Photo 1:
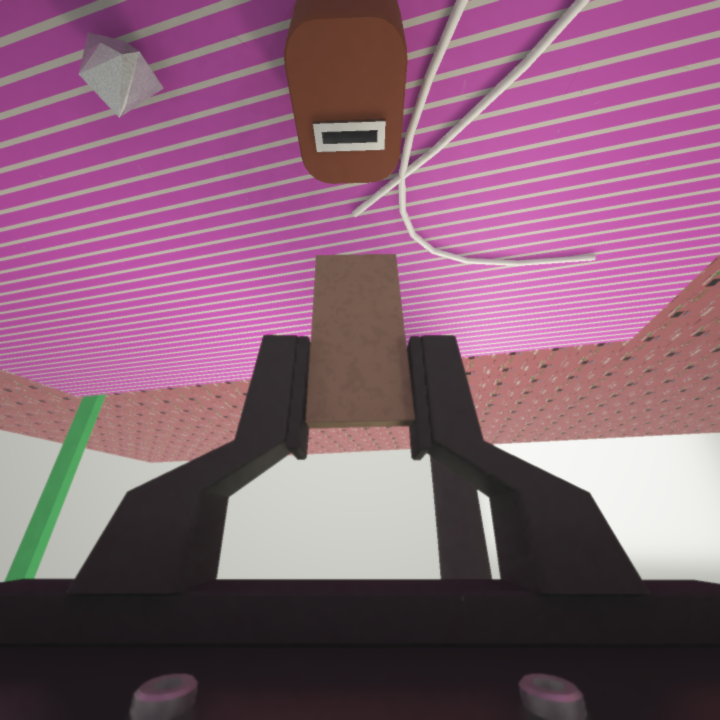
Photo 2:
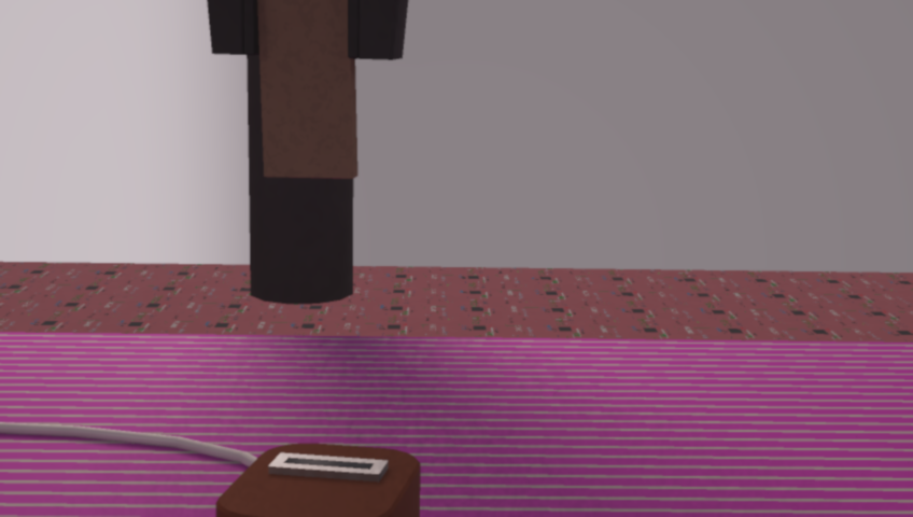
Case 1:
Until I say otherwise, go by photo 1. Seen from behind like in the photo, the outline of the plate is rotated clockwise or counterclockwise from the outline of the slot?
clockwise
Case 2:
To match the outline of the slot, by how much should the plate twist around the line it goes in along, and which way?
Anticlockwise, 2°.
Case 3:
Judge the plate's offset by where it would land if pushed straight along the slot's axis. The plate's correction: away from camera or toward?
Away from the camera.
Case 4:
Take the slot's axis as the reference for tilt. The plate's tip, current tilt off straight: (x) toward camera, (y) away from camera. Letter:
y
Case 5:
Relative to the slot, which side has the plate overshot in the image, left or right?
Right
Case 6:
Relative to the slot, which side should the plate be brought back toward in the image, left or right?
Left
